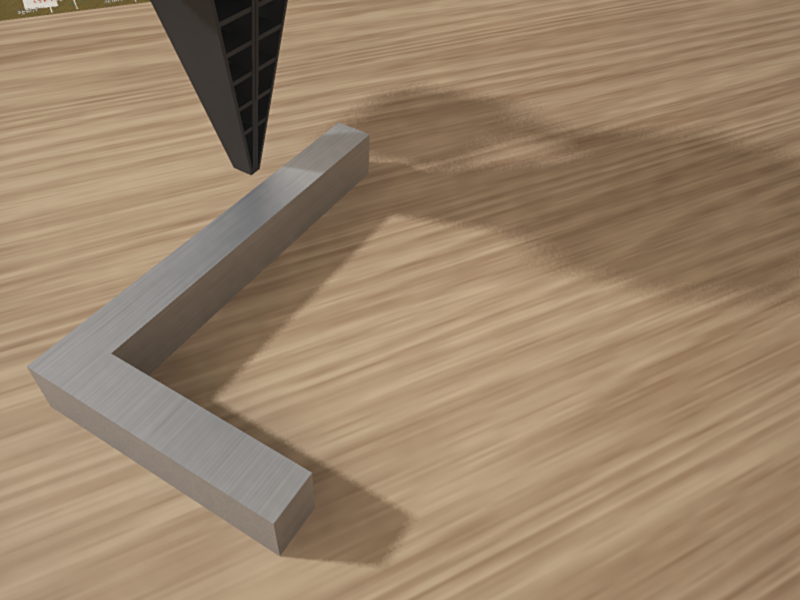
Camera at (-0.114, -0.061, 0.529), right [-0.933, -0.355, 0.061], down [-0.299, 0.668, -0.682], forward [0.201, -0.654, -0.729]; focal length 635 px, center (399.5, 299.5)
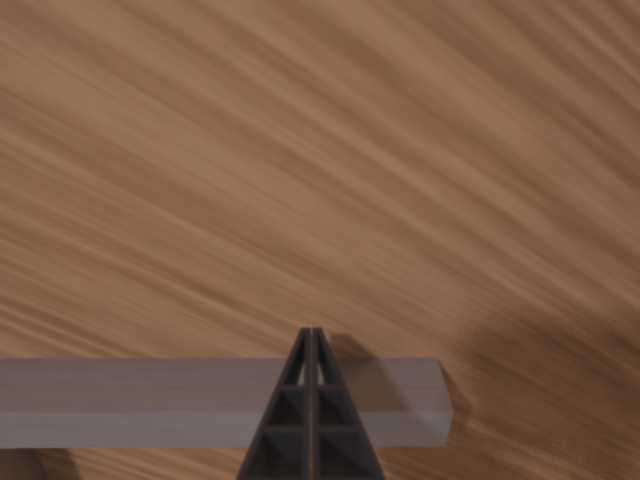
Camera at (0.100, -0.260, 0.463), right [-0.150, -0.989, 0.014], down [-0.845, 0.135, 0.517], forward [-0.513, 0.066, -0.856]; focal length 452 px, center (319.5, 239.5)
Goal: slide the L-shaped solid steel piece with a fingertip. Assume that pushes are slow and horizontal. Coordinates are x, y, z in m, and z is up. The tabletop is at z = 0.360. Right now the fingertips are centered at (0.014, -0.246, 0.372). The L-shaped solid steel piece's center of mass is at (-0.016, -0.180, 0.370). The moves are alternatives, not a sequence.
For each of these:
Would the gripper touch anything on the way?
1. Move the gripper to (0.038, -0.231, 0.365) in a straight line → No.
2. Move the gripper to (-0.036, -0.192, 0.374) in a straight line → Yes.
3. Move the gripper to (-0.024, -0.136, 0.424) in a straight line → No.
